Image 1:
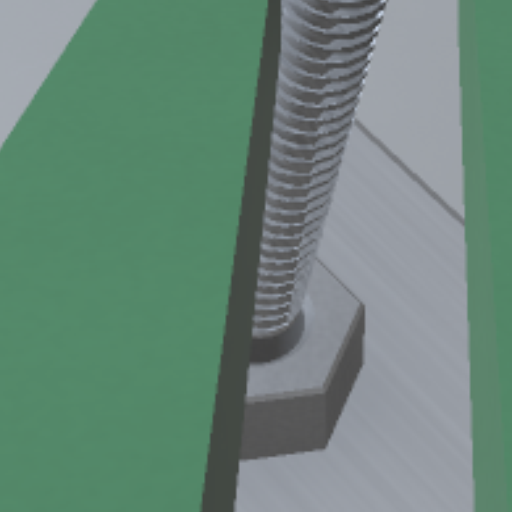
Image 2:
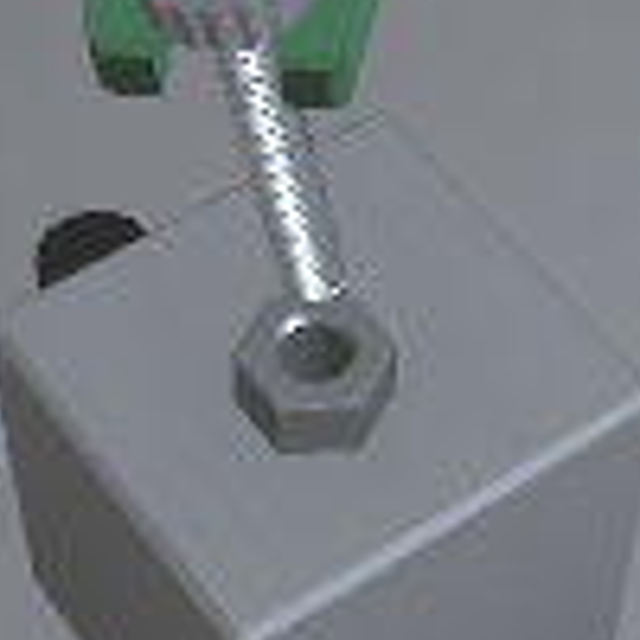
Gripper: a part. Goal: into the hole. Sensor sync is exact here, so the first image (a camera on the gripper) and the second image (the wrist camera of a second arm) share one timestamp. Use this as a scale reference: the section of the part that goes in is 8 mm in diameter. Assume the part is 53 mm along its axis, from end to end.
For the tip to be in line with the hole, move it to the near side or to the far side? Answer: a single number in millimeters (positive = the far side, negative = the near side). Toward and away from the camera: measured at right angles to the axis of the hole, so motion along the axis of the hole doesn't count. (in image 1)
4.2

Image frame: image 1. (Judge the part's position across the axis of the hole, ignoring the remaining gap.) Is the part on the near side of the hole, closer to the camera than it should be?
Yes

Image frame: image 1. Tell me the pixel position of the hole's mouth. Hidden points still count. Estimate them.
(255, 316)

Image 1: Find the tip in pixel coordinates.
(254, 302)

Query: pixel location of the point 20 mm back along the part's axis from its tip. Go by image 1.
(292, 152)

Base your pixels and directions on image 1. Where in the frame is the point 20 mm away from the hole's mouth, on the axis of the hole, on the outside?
(251, 173)

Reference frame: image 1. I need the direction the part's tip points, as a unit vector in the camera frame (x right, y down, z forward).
[-0.19, 0.68, 0.71]

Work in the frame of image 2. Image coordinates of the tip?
(314, 278)

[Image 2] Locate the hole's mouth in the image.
(314, 348)

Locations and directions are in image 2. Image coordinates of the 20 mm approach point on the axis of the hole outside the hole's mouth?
(312, 240)

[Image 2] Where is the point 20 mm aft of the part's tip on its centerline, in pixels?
(283, 165)

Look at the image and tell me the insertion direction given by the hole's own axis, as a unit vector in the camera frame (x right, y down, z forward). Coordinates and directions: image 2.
[0.03, 0.64, 0.77]

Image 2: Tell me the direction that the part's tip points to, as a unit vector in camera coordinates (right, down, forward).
[0.20, 0.64, 0.74]

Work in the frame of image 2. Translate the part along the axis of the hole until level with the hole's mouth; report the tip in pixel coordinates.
(315, 320)

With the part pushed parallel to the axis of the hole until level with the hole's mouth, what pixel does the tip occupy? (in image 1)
(256, 356)
